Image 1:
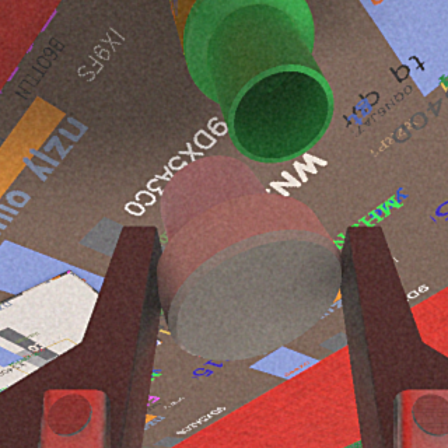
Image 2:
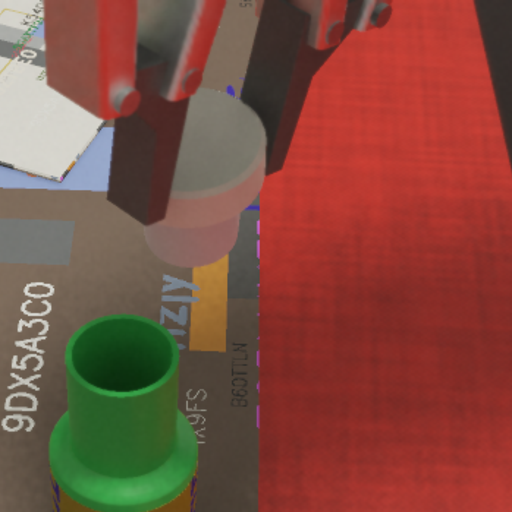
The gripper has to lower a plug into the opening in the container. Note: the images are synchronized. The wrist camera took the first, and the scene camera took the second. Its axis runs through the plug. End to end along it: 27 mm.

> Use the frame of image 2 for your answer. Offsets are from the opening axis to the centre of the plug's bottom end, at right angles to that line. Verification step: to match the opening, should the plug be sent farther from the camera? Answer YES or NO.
NO
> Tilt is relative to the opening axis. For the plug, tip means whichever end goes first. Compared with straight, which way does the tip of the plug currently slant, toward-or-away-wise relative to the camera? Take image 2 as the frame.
Away from the camera
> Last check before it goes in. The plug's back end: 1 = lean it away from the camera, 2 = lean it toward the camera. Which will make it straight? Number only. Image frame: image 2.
1
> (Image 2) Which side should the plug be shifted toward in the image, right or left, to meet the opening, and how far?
Left, 14.1 mm
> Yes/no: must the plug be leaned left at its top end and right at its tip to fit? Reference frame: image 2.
no
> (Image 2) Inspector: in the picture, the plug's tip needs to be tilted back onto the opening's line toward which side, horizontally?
Left
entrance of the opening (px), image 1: [281, 118]
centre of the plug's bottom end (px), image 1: [210, 200]
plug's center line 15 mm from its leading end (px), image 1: [236, 253]
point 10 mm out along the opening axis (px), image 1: [293, 146]
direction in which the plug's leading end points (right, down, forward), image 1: [-0.35, -0.72, 0.60]
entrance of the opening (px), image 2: [122, 354]
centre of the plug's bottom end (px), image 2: [191, 231]
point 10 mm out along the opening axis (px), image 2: [121, 321]
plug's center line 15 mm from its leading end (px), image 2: [190, 181]
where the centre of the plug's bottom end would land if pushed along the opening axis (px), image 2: [188, 308]
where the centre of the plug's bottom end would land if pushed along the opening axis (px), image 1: [192, 129]
